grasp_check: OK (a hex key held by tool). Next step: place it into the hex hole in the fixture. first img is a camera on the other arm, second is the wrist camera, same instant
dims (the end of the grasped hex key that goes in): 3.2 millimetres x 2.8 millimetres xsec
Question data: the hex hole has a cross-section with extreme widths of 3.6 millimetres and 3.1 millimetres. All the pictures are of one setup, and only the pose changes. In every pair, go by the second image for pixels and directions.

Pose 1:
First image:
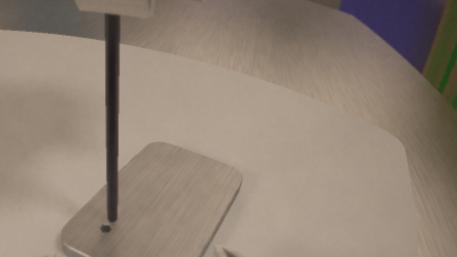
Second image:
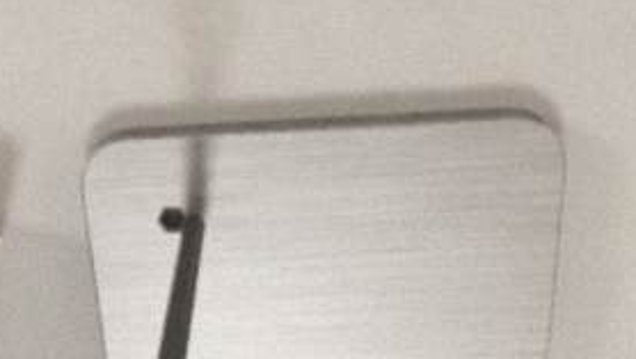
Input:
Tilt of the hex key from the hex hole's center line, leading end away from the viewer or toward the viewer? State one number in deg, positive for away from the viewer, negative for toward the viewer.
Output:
0

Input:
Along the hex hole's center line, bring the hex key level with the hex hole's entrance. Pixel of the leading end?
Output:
[194, 221]

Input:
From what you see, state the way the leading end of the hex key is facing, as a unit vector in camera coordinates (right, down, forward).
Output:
[0.00, -0.50, 0.86]

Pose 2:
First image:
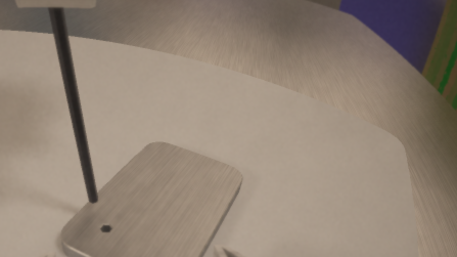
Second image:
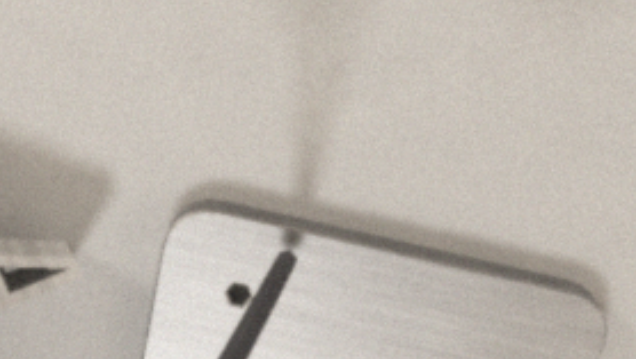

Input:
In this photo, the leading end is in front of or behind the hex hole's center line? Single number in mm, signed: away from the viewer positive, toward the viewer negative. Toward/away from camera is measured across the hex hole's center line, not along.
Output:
-7.7

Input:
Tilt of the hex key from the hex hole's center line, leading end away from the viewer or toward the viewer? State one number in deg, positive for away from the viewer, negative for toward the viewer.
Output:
3

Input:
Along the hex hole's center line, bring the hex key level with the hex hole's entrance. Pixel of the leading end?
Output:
[287, 252]

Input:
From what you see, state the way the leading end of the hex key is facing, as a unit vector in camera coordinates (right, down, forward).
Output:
[0.18, -0.42, 0.89]

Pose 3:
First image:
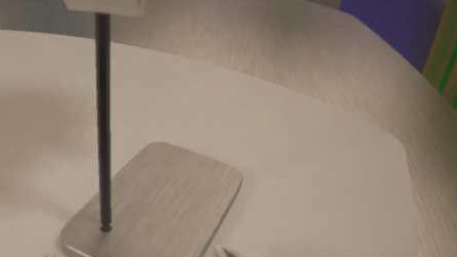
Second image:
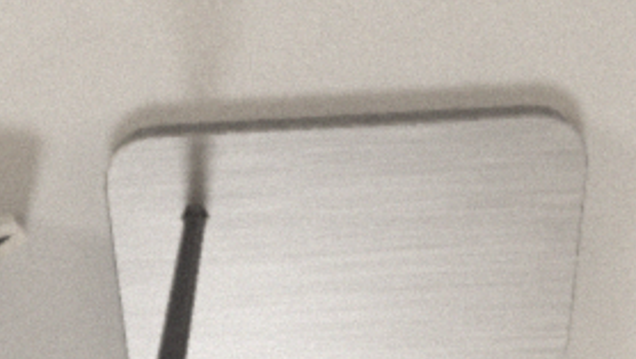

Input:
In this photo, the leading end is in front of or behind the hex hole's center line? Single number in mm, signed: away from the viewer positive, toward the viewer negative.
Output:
0.0

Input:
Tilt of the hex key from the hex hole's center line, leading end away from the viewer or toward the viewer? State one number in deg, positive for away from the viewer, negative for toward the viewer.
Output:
0

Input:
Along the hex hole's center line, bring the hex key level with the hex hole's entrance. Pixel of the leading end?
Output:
[195, 217]

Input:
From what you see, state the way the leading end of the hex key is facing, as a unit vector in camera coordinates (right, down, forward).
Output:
[0.00, -0.51, 0.86]
